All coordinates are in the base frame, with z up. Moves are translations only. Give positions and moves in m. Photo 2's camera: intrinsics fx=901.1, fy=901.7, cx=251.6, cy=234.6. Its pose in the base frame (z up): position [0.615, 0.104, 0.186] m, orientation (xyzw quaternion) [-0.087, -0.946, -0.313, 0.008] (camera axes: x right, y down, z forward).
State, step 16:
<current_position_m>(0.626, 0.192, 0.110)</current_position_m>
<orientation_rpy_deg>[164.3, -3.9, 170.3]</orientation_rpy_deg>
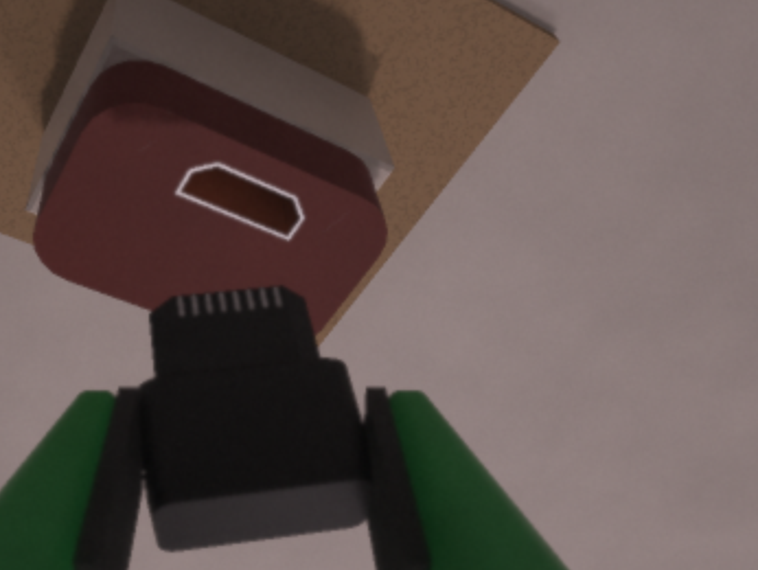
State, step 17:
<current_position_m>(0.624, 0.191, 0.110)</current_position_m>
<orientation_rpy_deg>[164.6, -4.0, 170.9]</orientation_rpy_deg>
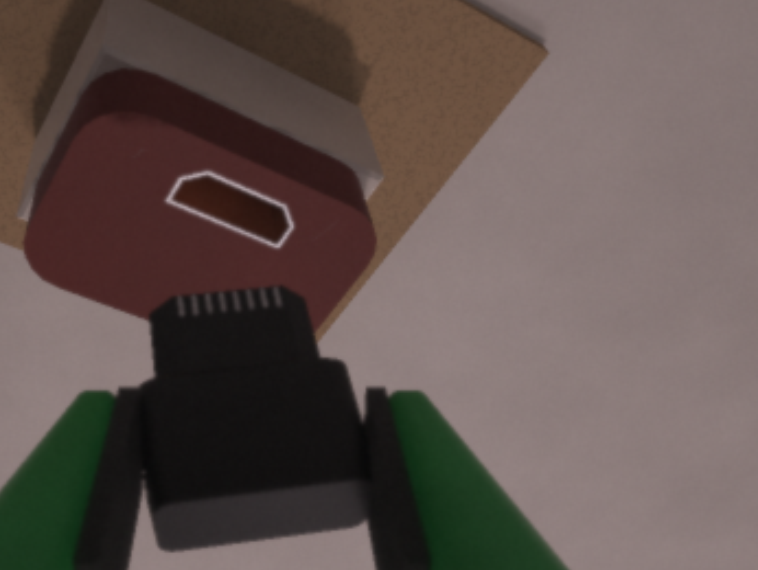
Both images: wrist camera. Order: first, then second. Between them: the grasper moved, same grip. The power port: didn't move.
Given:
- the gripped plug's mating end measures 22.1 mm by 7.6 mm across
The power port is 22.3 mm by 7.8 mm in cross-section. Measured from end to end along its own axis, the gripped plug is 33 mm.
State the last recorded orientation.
[164.6, -4.0, 170.9]
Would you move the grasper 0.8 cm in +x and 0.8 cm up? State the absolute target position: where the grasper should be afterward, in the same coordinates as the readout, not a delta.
(0.632, 0.191, 0.118)
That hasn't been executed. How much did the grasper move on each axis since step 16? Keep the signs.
(-0.002, -0.001, 0.000)
